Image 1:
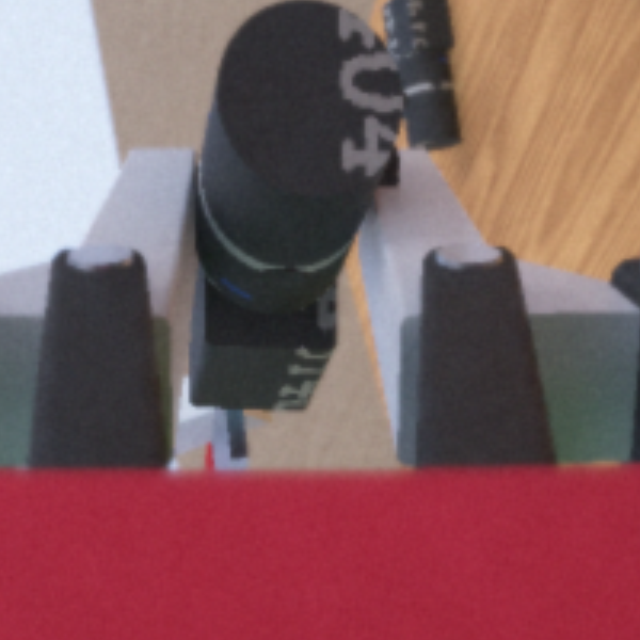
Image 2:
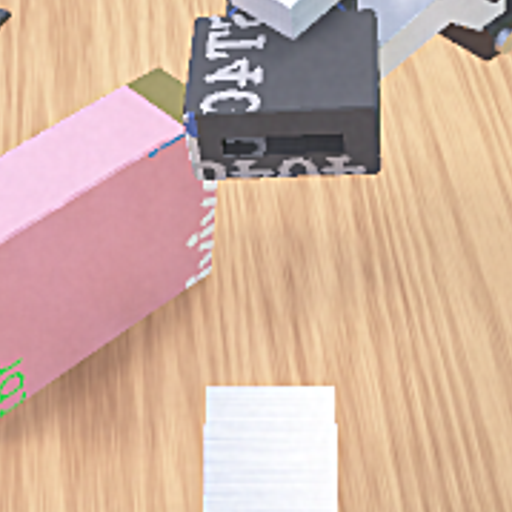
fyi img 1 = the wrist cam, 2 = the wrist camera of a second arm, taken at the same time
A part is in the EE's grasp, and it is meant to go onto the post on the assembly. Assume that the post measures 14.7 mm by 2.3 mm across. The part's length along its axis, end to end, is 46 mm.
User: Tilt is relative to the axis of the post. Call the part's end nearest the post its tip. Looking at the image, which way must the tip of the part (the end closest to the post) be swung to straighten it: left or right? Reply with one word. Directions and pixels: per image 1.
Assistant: right
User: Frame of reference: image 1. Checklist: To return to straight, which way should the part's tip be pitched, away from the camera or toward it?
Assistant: The tip should be pitched 2° toward the camera.
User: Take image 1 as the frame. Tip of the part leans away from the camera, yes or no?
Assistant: Yes
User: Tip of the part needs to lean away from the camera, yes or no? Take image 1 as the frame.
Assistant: No
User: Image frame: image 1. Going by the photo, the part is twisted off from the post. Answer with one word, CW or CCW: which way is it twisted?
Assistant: CW
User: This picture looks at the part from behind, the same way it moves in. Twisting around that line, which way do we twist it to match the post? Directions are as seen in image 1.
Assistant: Counterclockwise.
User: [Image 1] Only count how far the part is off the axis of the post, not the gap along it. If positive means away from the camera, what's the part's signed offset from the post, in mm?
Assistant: -2 mm
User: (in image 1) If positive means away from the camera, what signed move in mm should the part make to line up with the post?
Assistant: +2 mm
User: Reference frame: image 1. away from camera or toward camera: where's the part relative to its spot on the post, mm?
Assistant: toward camera, 2 mm
